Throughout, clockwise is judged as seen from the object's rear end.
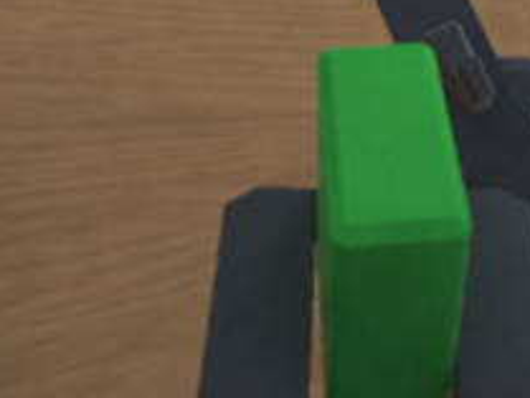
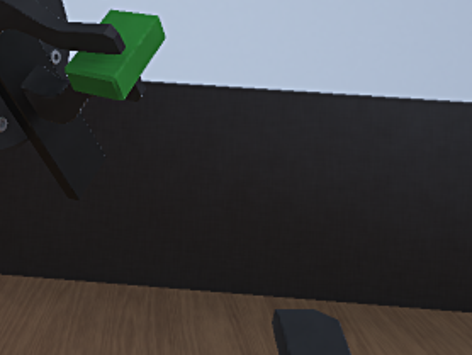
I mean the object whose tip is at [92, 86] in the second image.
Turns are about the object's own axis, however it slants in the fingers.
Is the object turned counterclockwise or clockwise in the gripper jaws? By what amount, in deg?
counterclockwise, 5°
